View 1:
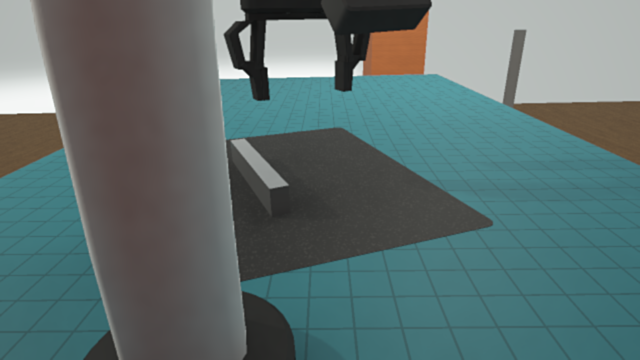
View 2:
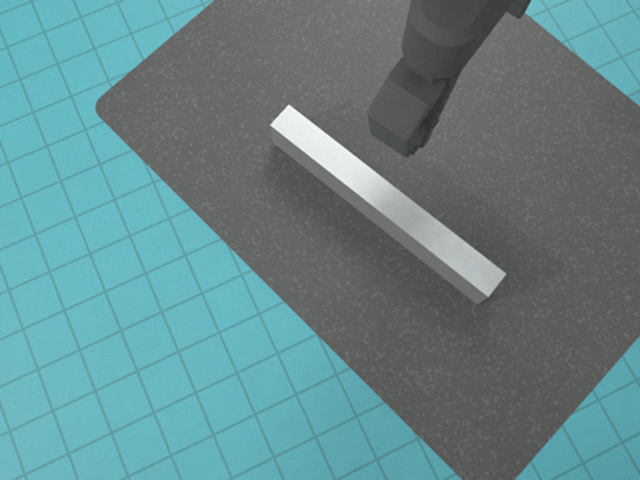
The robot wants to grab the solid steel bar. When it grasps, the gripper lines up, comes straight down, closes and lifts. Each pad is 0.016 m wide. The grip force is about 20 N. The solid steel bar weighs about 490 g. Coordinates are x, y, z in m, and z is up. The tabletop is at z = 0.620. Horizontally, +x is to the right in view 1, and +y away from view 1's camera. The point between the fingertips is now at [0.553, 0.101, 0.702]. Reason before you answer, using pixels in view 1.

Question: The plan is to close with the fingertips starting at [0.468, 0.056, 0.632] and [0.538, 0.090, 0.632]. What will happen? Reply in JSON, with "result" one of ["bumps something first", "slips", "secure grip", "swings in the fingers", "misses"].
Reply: Open fingertips: [215, 178] and [292, 164]
Their height above the table: 0.012 m
Way in: clear.
The fingers overlap it by 0.013 m from their tips.
Width at the pads: 0.016 m
Once gripped, the pads press on it head-on.
Weight: about 490 g
Center of mass: [255, 171], 0.000 m horizontally from the middle of where it's gripped
The pads can hold that.
Answer: {"result": "secure grip"}
